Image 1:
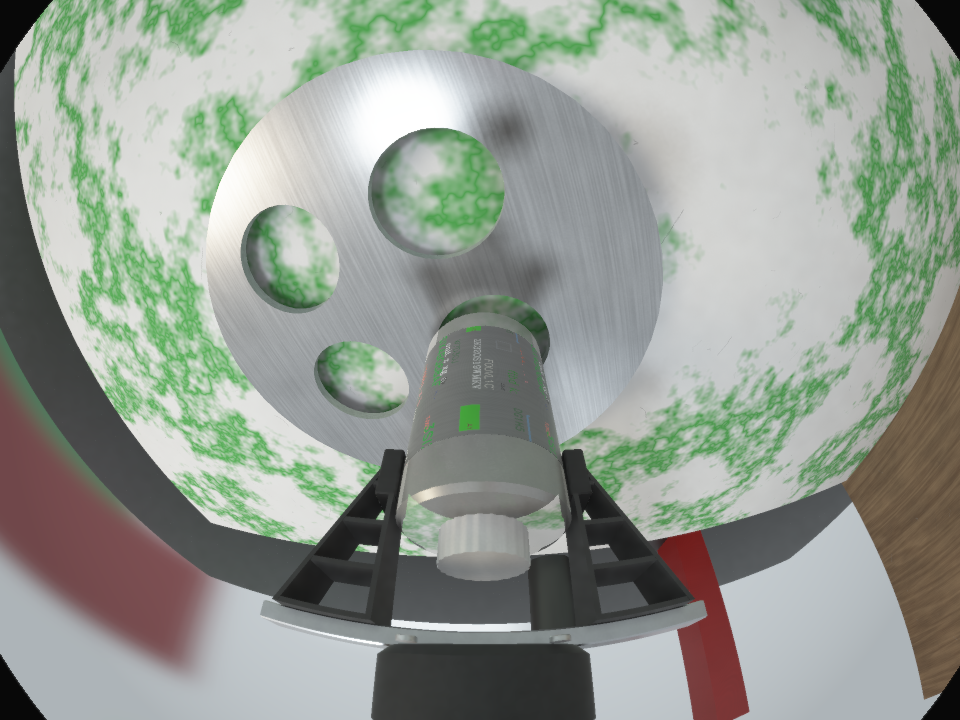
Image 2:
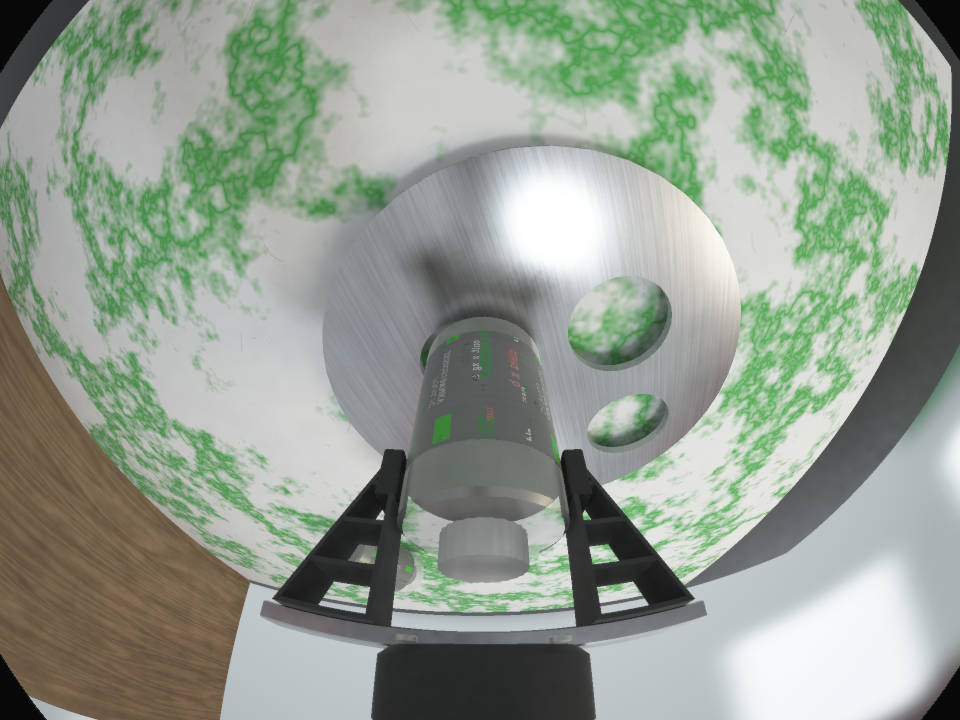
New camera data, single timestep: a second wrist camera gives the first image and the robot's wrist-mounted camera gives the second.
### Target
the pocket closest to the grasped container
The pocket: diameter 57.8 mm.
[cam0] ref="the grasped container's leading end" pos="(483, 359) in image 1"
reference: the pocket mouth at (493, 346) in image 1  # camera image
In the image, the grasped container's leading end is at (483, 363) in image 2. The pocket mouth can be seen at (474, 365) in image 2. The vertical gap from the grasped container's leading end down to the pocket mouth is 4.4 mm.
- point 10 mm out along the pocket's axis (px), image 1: (493, 358)
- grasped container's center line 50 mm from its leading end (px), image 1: (483, 435)
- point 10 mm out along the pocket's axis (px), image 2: (473, 378)
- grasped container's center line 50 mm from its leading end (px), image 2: (483, 439)
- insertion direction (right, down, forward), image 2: [0.00, -0.62, 0.79]
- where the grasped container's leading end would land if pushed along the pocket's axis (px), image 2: (483, 358)
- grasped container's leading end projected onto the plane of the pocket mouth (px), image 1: (483, 354)
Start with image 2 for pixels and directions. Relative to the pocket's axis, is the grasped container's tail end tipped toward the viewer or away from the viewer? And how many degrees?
toward, 0.7 degrees
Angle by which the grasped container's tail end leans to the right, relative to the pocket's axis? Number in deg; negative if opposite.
0.0
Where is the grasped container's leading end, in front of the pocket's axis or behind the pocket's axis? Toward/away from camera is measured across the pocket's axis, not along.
in front
